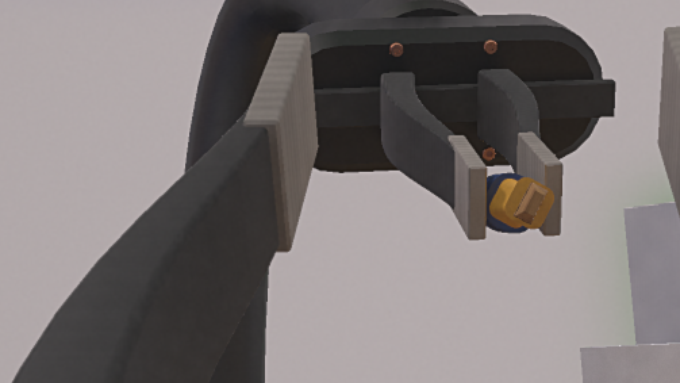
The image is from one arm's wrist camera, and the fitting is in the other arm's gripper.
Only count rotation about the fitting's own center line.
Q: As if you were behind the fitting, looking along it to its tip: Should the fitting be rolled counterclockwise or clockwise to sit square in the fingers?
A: Clockwise
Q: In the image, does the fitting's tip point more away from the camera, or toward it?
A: Toward
